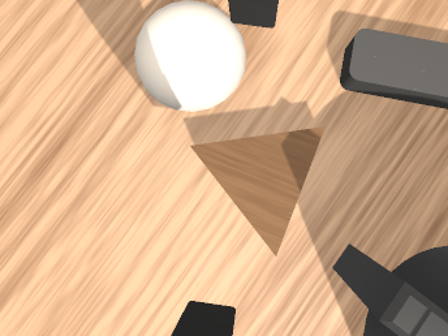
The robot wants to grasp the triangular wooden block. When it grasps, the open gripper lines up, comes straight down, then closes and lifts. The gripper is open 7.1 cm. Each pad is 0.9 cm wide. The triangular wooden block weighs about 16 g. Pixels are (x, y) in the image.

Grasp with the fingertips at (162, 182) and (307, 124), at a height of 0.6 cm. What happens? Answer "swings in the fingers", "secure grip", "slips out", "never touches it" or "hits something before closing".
hits something before closing
